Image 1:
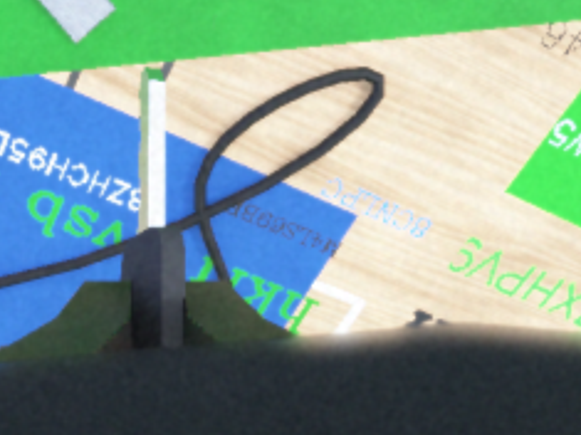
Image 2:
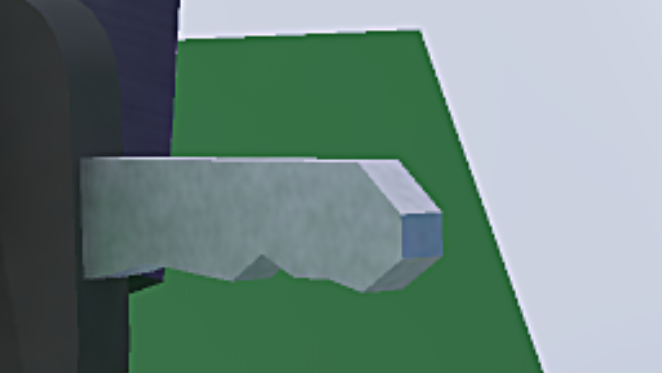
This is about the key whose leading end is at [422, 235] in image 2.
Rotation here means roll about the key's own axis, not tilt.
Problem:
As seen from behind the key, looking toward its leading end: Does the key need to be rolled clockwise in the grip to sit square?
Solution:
no

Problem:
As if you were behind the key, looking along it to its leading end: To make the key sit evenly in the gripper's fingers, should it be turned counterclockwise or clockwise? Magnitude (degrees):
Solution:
15° counterclockwise

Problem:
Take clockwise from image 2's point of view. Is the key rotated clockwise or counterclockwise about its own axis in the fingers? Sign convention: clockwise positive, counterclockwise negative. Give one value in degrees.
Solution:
-15

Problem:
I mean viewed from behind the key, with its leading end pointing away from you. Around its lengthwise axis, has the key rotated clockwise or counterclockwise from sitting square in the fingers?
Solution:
clockwise
